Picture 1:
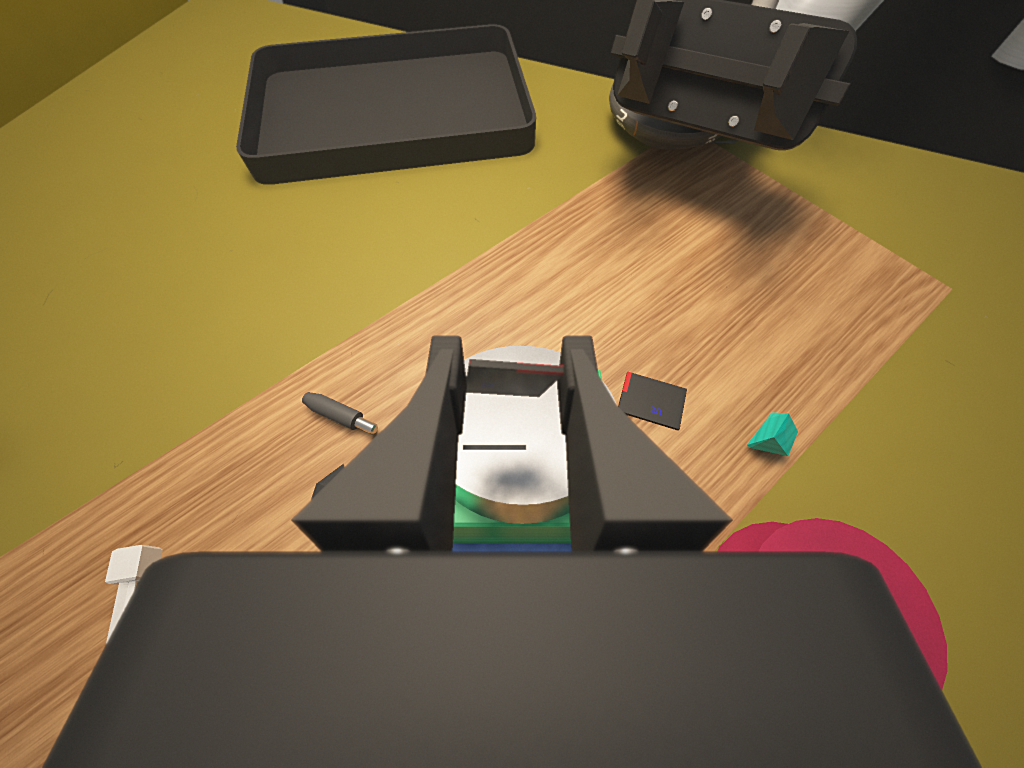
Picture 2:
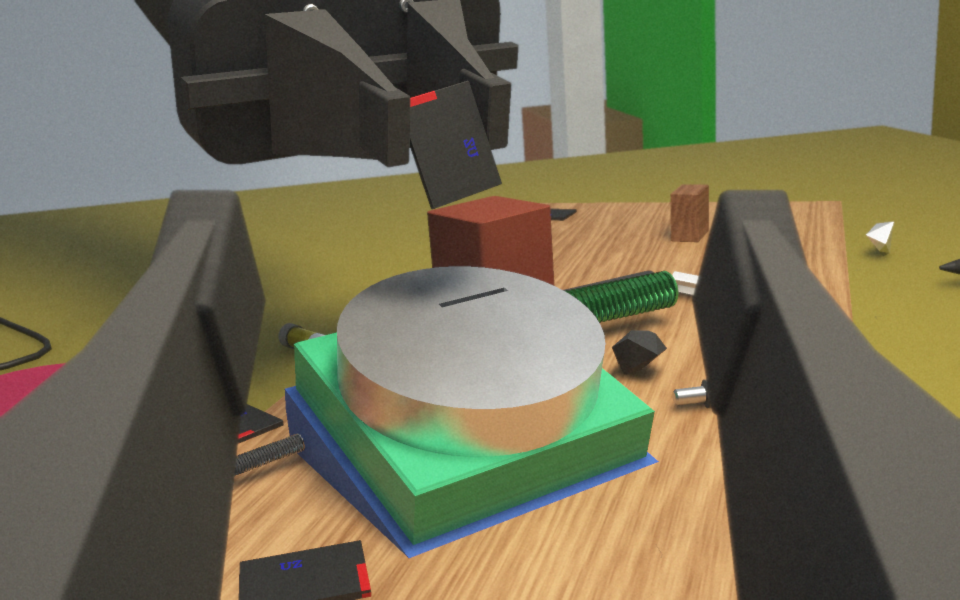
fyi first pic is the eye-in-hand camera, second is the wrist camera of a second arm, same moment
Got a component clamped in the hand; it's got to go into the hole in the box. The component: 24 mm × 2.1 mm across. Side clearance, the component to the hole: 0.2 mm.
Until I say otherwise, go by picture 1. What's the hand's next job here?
Tilt the component's back end 7° to the left and 29° away from the viewer, pivoting on its leading end. Shift the component 0.35 cm to the left and 0.18 cm away from the viewer. Then push it straight in.
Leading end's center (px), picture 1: (502, 391)
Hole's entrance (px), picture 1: (494, 447)
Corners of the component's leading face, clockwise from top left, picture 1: (464, 386), (539, 391), (539, 397), (464, 392)
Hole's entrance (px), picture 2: (473, 297)
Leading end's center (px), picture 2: (467, 196)
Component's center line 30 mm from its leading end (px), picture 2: (434, 98)
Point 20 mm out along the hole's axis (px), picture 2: (477, 240)
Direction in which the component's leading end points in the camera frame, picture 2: [0.31, 0.94, 0.16]
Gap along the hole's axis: 3.43 cm
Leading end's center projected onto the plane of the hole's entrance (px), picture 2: (461, 297)
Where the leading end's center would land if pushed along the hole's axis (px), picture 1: (503, 450)
